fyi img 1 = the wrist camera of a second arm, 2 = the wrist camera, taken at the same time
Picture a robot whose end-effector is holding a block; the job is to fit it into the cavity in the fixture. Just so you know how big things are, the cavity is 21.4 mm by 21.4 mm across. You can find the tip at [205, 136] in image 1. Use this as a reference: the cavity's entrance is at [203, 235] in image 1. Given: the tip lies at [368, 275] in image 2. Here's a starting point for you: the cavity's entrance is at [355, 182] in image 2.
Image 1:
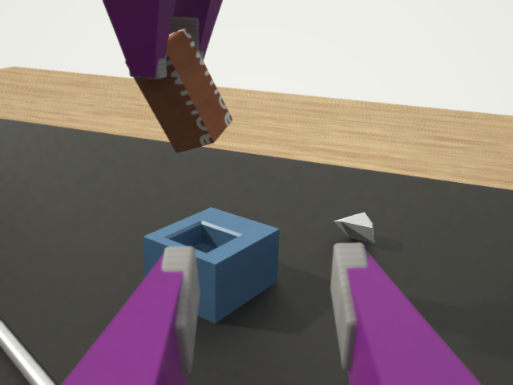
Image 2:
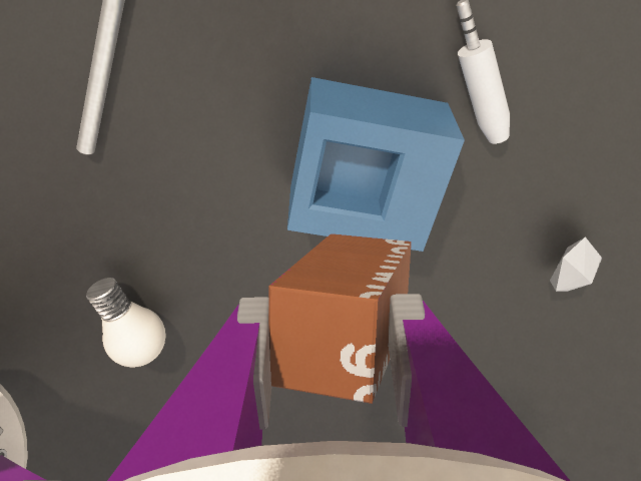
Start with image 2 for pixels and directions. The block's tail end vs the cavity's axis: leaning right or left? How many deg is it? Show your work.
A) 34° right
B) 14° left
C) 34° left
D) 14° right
Tip at [368, 275]
30 mm back along its center line: [335, 323]
If it were straight, that would be at [379, 376]
The difference has a component of 37.8 px left
At about 5.32 px/mm, that's 37.8 / 5.32 = 7.1 mm
Its tail end leans asin(7.1 / 30) = 14° that way, so its tip points right
Answer: B
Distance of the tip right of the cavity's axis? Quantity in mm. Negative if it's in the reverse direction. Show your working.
Tip at [368, 275], cavity at [355, 182]
Gap along the axis ≈ 42.9 mm
Pushed straight in, it lands at [358, 182]
Its miss has a component of 3.5 px right
Scale that way ≈ 3.43 px/mm
Offset = 3.5 / 3.43 = 1.0 mm
Answer: 1.0
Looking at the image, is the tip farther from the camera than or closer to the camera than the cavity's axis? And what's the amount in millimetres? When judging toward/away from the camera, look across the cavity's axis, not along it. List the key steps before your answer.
Image 2: tip at [368, 275], cavity at [355, 182]
Image 1: tip at [205, 136], cavity at [203, 235]
Let g be the gap along the axis, d the offset away from image 2's camera, and s the offset to the right in image 2
s ≈ 1.0 mm
In image 2 it looks 21.9 mm out along the axis: 0.51 g + 0.86 d - 0.01 s = 21.9
In image 1 it looks 39.3 mm out along the axis: 0.91 g - 0.16 d + 0.38 s = 39.3
Solving: g = 42.8 mm, d = 0.1 mm
Answer: farther, 0.1 mm
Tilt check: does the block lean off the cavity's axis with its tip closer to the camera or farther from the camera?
farther
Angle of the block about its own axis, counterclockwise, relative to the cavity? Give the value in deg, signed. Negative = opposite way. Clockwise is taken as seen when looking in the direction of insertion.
13
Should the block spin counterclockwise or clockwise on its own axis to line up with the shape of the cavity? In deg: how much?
clockwise, 13°
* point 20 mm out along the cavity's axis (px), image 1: [203, 191]
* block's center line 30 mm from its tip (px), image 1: [168, 69]
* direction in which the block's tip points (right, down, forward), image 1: [0.42, 0.81, 0.41]
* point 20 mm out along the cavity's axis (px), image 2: [359, 220]
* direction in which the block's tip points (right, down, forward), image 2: [0.28, -0.24, 0.93]
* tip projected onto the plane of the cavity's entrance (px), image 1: [205, 235]
